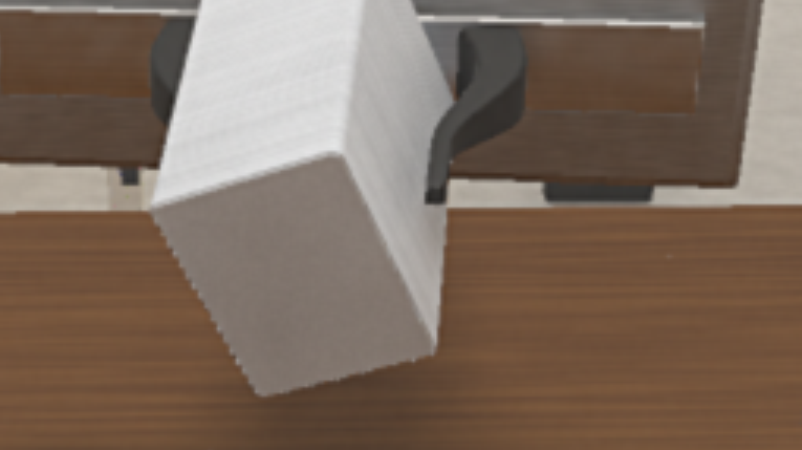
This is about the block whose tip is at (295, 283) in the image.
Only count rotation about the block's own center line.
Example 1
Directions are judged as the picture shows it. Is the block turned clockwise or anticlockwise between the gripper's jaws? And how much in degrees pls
22° anticlockwise
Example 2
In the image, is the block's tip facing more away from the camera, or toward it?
toward
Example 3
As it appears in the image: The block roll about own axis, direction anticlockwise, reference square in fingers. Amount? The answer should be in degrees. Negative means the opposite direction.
22
